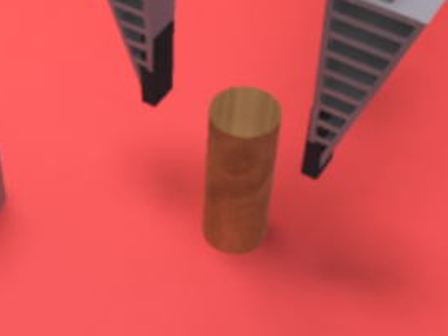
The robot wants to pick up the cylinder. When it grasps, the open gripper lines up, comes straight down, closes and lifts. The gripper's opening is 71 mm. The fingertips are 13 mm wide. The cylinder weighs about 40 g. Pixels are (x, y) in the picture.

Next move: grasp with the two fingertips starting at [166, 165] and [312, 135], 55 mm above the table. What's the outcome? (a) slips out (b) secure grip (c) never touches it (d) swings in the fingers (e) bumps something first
b
